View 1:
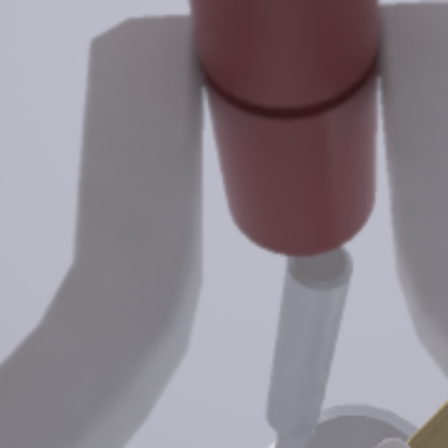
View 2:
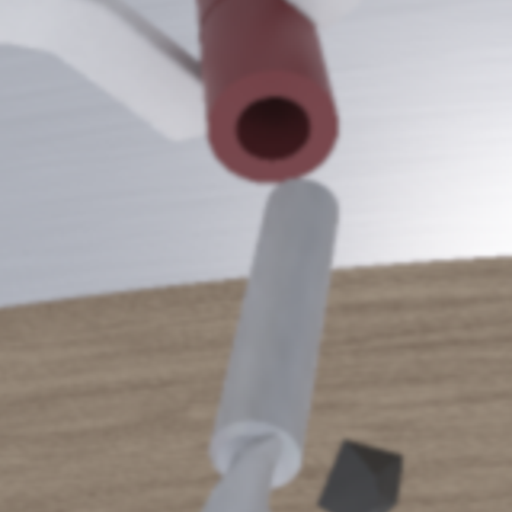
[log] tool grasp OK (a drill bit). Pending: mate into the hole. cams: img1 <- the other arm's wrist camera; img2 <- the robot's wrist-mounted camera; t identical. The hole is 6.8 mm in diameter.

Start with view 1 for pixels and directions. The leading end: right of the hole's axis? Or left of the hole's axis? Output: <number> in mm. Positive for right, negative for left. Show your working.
Leading end at (320,259), hole at (301,191)
Gap along the axis ≈ 13.6 mm
Pushed straight in, it lands at (315,181)
Its miss has a component of 15.0 px right
Scale that way ≈ 12.55 px/mm
Offset = 15.0 / 12.55 = 1.2 mm
Answer: +1.2
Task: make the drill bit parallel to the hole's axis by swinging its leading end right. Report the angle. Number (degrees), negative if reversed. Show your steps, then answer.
Leading end at (320,259)
30 mm back along its center line: (293,410)
If it were straight, that would be at (329,379)
The difference has a component of 38.2 px left
At about 8.88 px/mm, that's 38.2 / 8.88 = 4.3 mm
Its rear end leans asin(4.3 / 30) = 8° that way, so its leading end points right
Answer: -8
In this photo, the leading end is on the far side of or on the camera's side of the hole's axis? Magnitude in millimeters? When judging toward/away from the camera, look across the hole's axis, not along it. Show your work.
View 1: leading end at (320,259), hole at (301,191)
View 2: leading end at (303,205), hole at (273,128)
Let g be the gap along the axis, d the offset away from view 1's camera, and s the offset to the right in view 1
s ≈ 1.2 mm
In view 1 it looks 6.4 mm out along the axis: 0.52 g - 0.85 d + 0.01 s = 6.4
In view 2 it looks 6.7 mm out along the axis: 0.49 g + 0.72 d - 0.49 s = 6.7
Solving: g = 13.6 mm, d = 0.8 mm
Answer: 0.8 mm to the far side
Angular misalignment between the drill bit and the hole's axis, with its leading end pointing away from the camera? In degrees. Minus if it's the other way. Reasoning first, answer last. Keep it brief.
Leading end at (320,259)
30 mm back along its center line: (293,410)
If it were straight, that would be at (329,379)
The difference has a component of 30.8 px towards the camera
At about 8.09 px/mm, that's 30.8 / 8.09 = 3.8 mm
Its rear end leans asin(3.8 / 30) = 7° that way, so its leading end points away from the camera
Answer: +7
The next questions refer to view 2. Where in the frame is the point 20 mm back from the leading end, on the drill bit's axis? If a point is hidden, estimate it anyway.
(274,354)
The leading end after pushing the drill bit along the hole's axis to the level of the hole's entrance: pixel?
(289,126)
